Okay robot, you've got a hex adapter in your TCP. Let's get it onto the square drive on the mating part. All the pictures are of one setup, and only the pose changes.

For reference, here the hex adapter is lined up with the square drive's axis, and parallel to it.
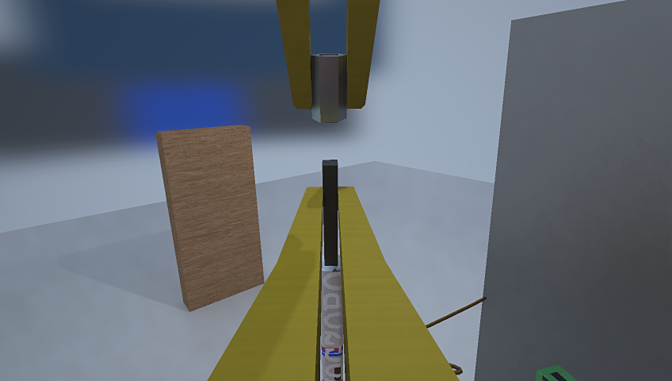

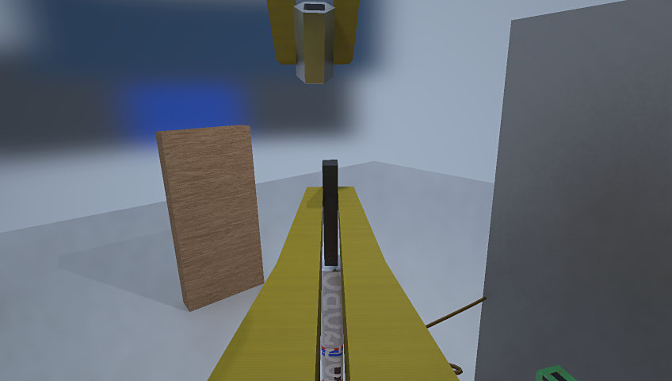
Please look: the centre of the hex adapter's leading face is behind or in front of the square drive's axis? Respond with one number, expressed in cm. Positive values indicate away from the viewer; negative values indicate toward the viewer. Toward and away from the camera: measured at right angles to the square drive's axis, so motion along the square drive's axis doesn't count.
-0.1
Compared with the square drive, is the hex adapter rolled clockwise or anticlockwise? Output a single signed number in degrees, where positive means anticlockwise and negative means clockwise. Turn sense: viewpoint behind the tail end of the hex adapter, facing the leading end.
1
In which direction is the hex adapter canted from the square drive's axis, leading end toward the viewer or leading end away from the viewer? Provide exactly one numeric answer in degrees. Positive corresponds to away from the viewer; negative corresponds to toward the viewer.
17
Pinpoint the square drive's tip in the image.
(330, 162)
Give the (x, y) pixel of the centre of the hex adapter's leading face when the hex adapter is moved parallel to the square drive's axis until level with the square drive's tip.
(317, 163)
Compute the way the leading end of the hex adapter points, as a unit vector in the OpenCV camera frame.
[-0.04, 0.73, 0.69]

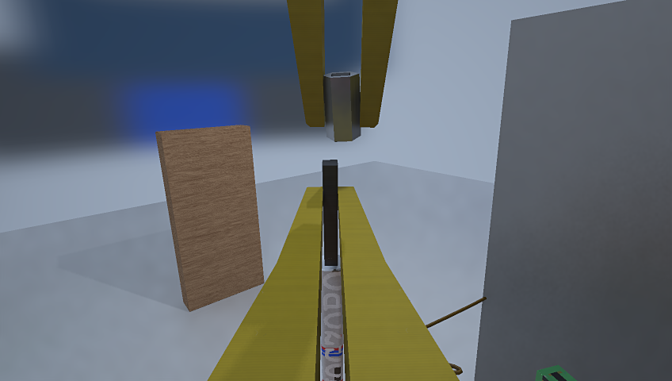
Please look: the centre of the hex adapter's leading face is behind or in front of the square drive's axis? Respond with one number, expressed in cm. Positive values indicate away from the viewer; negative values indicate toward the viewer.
-0.3
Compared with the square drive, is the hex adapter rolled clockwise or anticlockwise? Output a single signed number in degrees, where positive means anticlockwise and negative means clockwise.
-4
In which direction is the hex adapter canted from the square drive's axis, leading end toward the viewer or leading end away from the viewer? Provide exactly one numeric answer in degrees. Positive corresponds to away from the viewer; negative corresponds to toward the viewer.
1
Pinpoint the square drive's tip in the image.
(330, 162)
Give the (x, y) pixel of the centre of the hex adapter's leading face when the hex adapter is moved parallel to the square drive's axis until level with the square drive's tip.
(343, 164)
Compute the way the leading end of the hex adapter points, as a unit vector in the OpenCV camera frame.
[0.06, 0.89, 0.46]

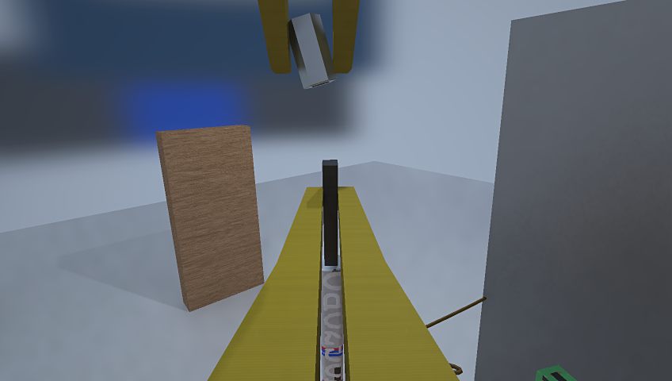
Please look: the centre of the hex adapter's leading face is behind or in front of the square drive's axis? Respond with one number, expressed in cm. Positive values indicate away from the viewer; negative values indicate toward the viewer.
0.3
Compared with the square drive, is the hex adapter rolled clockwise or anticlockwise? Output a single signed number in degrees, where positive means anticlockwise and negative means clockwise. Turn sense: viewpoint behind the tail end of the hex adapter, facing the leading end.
0
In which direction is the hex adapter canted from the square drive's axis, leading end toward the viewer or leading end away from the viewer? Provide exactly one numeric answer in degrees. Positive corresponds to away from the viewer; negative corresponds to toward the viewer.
-13
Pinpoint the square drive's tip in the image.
(330, 162)
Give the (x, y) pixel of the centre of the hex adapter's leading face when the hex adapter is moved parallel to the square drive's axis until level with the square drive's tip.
(322, 160)
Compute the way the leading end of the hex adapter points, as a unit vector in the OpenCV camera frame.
[0.28, 0.93, 0.22]

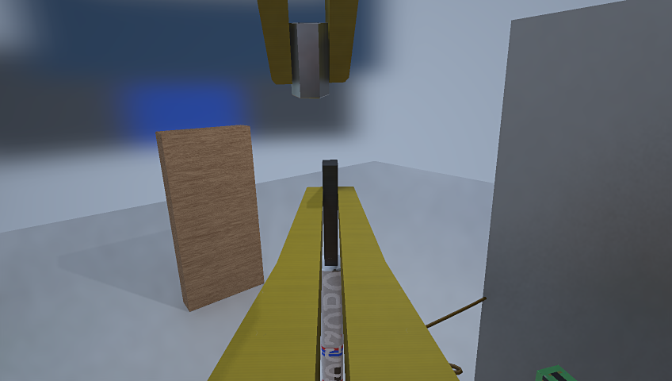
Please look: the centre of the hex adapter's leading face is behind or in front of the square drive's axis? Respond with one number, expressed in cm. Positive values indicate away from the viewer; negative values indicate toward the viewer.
-0.6
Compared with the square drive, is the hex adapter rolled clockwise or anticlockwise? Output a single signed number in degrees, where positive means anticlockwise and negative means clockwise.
1
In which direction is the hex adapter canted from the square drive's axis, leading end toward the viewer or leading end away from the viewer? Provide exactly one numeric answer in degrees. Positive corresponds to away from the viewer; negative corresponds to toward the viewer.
1
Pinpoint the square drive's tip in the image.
(330, 162)
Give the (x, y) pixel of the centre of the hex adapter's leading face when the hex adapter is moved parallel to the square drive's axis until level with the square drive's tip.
(313, 168)
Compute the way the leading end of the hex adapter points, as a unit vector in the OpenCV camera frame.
[0.00, 0.89, 0.46]

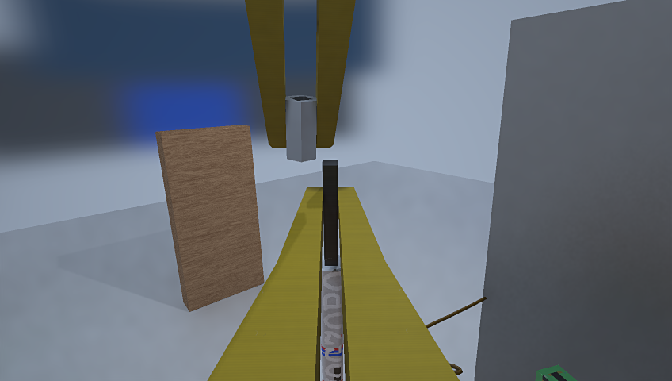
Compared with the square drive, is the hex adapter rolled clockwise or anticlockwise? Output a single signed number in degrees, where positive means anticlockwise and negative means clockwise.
34
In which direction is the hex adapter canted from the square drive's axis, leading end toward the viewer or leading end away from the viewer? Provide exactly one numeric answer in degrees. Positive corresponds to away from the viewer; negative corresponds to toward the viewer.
0
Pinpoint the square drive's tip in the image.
(330, 162)
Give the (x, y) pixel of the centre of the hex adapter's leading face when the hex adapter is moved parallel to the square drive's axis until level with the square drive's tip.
(301, 162)
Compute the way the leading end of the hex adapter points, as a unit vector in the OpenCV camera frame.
[-0.04, 0.90, 0.44]

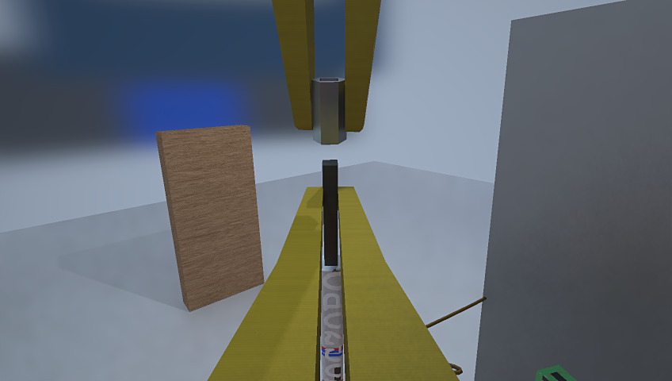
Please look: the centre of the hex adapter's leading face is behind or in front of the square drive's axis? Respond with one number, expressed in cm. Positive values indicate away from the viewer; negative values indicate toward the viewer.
0.0
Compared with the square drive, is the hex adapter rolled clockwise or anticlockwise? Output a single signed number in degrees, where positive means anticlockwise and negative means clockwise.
0
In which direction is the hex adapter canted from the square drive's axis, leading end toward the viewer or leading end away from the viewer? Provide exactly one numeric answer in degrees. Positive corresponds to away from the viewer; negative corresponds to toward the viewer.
0
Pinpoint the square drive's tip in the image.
(330, 162)
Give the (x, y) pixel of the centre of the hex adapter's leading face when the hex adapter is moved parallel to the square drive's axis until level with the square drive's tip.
(330, 162)
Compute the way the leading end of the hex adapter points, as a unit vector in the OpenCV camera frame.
[0.00, 0.90, 0.44]

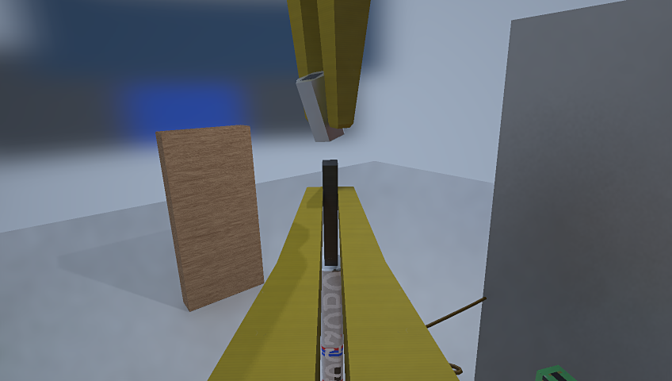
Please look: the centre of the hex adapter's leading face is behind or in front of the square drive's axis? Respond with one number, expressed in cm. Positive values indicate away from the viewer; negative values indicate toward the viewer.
-0.1
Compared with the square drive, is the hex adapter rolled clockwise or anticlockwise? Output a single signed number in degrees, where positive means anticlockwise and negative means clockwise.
-31
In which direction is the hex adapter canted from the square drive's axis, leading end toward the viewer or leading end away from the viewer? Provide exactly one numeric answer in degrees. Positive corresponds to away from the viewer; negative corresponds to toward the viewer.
4
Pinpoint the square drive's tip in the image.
(330, 162)
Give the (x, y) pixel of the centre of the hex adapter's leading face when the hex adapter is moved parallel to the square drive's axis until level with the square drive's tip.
(330, 163)
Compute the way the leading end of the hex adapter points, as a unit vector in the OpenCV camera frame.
[0.27, 0.83, 0.49]
